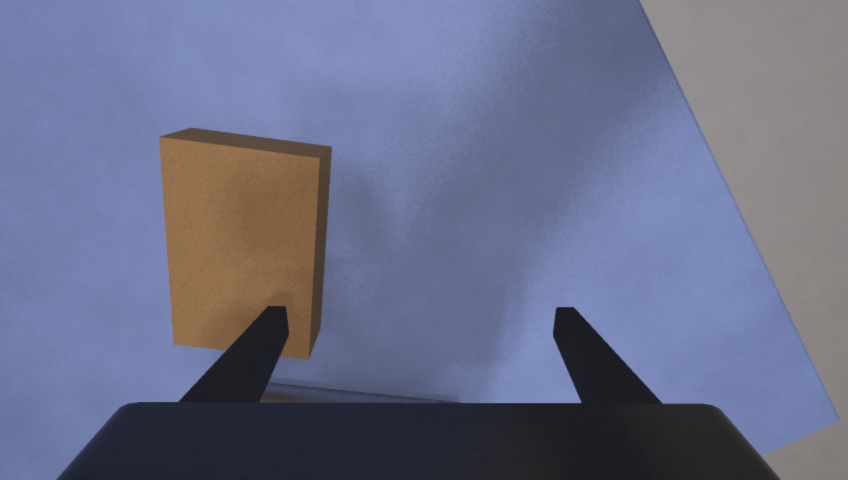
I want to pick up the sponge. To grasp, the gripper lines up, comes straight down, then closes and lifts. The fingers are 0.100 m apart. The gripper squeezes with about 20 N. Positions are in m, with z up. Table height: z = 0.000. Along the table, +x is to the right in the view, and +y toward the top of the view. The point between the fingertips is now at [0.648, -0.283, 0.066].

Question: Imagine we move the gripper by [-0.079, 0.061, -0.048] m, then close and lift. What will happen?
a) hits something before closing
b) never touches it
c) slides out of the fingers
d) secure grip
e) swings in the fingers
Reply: c

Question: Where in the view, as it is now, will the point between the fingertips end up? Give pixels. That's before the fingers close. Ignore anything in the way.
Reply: [233, 135]
